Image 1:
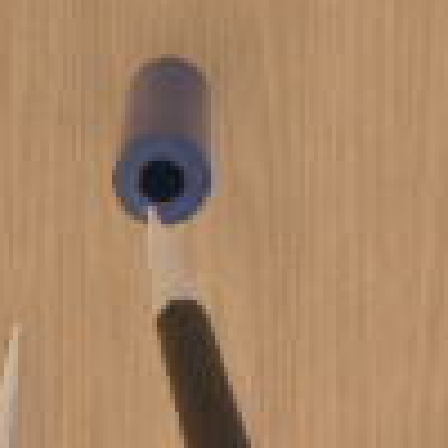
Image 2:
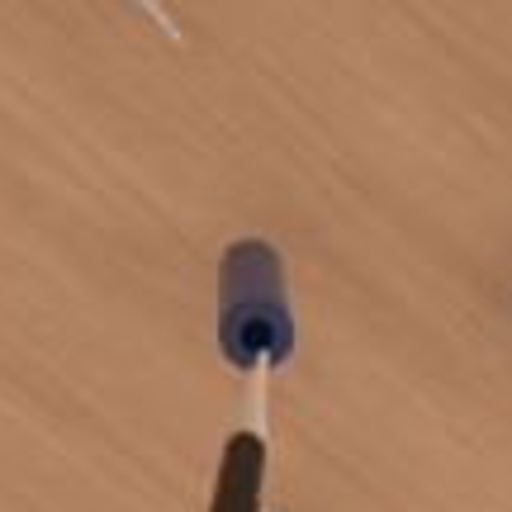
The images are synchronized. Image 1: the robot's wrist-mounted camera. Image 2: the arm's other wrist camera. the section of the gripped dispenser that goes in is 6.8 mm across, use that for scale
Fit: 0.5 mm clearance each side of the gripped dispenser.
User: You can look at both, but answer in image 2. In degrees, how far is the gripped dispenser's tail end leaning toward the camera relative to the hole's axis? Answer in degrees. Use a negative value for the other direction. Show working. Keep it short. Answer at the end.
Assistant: If it were straight, the gripped dispenser would be seen about 19° from end-on
It's seen about 23° from end-on
Its tail end leans 23 - 19 = 4° away from the camera, so its tip points toward the camera
Final answer: -4
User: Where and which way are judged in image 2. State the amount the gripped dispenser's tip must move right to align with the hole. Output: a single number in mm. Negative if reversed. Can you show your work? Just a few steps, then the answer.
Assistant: Tip at (263, 354), hole at (256, 335)
Gap along the axis ≈ 15.5 mm
Pushed straight in, it lands at (261, 331)
Its miss has a component of 4.7 px right
Scale that way ≈ 4.7 px/mm
Offset = 4.7 / 4.7 = 1.0 mm
Final answer: -1.0
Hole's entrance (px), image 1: (161, 181)
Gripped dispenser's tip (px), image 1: (150, 211)
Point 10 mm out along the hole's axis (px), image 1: (160, 200)
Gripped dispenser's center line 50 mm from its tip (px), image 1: (190, 351)
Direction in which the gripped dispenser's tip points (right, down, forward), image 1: [-0.17, -0.39, 0.90]
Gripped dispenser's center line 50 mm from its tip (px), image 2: (240, 473)
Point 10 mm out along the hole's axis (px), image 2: (258, 350)
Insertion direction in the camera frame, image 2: [0.03, -0.37, 0.93]
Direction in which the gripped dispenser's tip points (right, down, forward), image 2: [0.14, -0.44, 0.89]
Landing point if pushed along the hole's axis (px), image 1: (153, 181)
